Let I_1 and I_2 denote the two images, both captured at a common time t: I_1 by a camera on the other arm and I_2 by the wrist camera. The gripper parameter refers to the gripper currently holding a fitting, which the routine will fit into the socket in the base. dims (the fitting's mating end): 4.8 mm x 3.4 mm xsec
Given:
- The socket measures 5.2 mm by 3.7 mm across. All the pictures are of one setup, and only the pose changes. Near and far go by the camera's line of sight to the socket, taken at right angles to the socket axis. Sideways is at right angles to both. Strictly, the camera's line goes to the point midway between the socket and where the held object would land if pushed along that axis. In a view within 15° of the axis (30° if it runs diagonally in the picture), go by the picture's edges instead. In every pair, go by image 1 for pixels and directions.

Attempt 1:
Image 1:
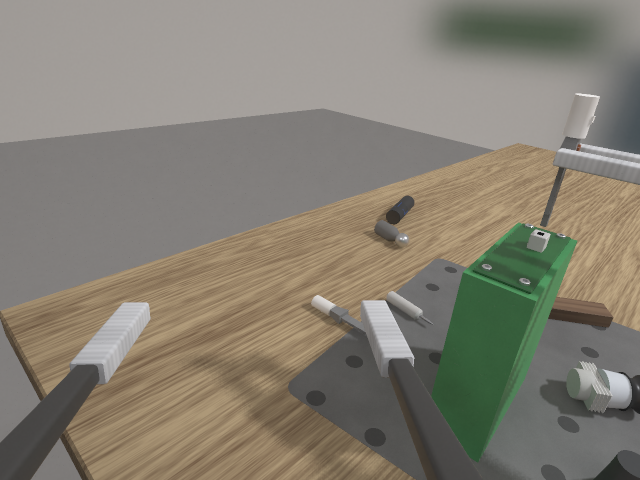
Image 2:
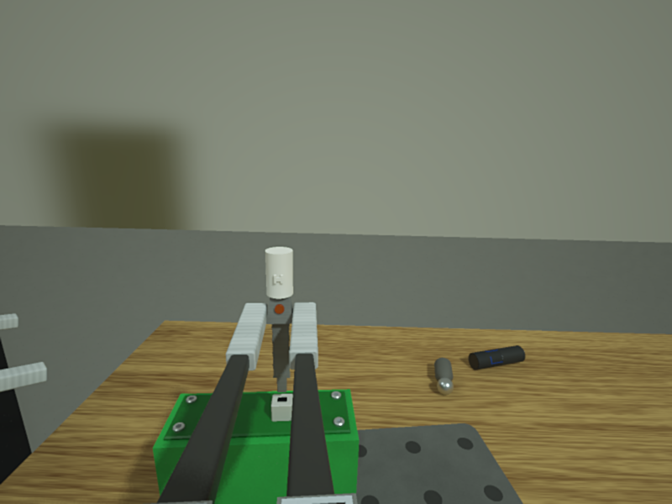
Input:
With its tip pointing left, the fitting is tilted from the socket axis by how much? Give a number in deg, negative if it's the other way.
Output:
0
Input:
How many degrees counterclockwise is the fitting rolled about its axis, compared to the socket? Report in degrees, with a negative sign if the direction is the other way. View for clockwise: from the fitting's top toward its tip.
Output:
0
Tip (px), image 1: [543, 225]

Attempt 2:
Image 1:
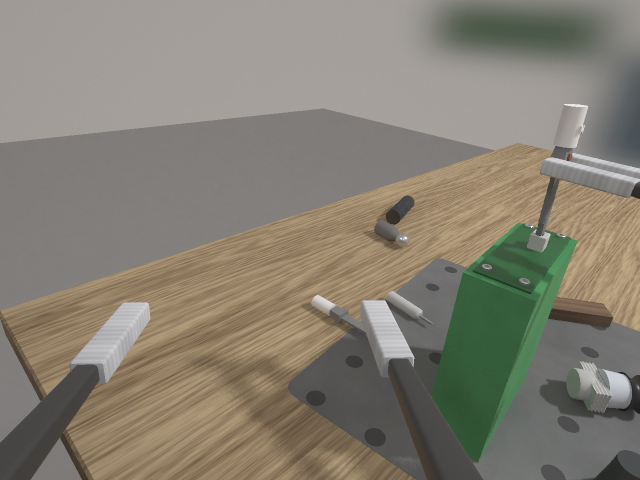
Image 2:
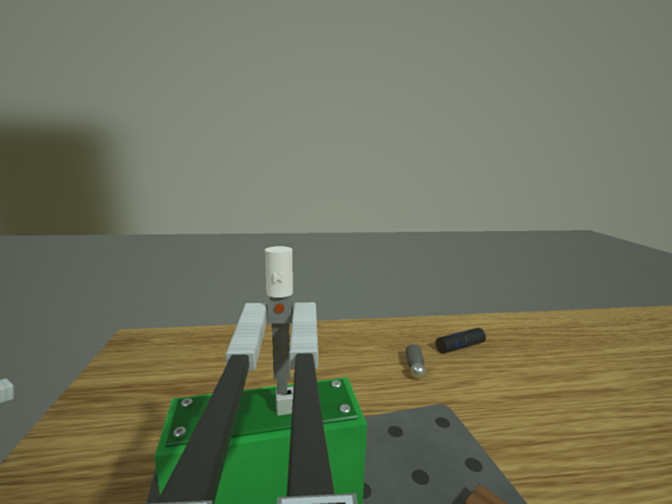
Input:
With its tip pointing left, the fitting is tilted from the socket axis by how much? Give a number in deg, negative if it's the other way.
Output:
-2
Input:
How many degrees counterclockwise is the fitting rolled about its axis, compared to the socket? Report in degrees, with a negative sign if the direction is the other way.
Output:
-9
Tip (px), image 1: [539, 234]
